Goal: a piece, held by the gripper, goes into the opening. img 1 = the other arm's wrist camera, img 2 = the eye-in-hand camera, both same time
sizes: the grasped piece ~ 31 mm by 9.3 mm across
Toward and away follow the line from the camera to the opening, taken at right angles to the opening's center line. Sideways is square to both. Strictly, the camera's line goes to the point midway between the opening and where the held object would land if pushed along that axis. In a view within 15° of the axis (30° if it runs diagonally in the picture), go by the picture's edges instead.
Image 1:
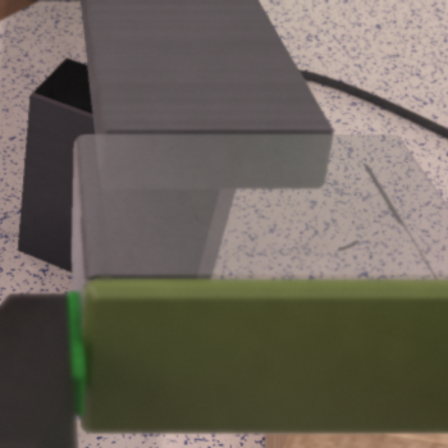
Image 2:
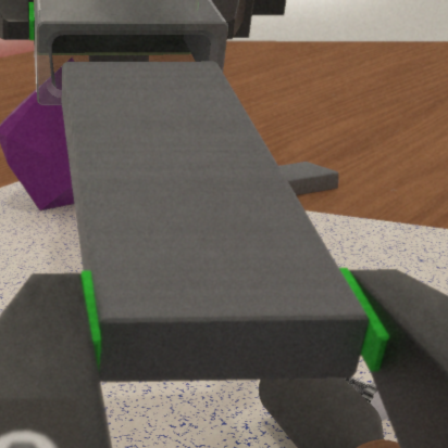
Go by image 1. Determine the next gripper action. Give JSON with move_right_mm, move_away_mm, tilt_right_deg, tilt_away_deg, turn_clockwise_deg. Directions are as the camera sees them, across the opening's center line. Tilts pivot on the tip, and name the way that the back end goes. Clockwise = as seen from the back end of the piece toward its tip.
{"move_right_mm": 0.1, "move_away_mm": 0.2, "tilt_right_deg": 0, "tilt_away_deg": 0, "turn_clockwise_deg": 0}
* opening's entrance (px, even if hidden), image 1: [230, 200]
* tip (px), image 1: [215, 159]
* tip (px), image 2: [139, 83]
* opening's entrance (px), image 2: [131, 64]
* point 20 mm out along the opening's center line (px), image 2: [142, 99]
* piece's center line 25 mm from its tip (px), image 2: [156, 133]
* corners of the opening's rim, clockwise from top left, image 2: [52, 36], [213, 36], [207, 91], [51, 92]
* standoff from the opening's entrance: 11.9 mm
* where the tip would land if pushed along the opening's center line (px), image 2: [132, 64]
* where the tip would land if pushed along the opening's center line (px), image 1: [228, 199]
